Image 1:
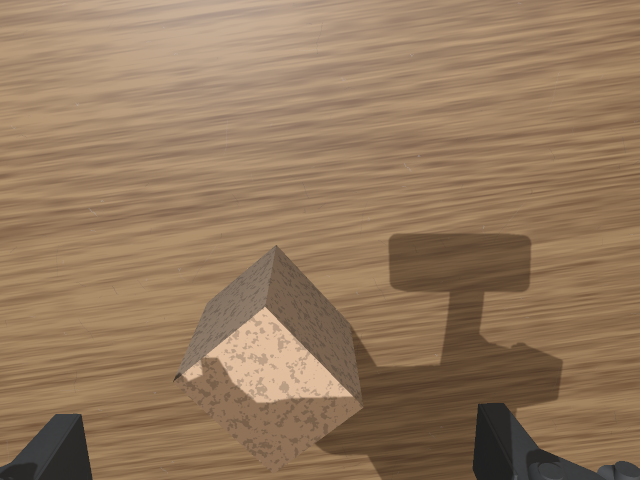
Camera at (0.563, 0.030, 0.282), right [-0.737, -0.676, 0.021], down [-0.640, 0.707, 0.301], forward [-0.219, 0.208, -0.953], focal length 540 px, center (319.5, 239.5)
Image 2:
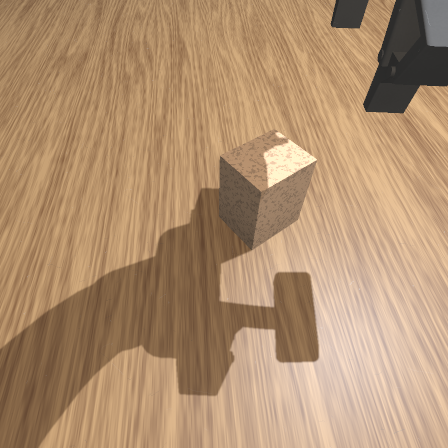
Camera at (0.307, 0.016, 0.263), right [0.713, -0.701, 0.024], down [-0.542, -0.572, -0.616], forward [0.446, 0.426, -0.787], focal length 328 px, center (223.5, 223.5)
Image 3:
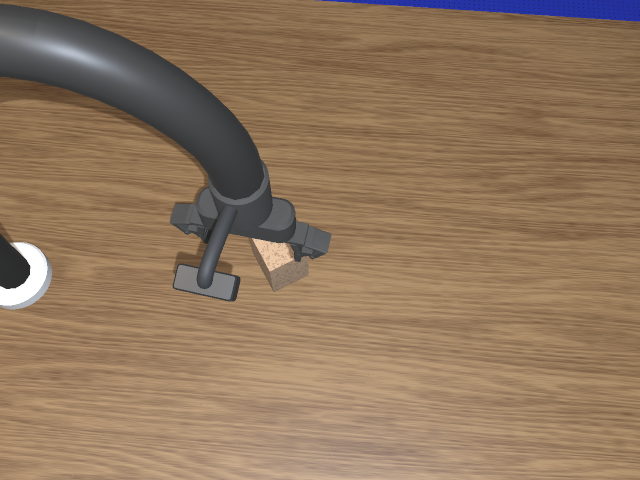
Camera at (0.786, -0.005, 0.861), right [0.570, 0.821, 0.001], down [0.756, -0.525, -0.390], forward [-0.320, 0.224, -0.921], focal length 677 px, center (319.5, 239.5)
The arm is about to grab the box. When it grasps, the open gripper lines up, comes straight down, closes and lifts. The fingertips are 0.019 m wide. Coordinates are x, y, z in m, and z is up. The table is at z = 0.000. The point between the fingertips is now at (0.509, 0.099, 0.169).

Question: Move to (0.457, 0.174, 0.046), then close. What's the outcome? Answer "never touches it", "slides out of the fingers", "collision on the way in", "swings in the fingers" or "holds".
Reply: slides out of the fingers

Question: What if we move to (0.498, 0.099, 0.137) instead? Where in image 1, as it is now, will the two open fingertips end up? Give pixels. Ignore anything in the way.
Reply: (157, 397) and (468, 389)

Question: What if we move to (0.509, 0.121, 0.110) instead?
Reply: (116, 375) and (382, 368)
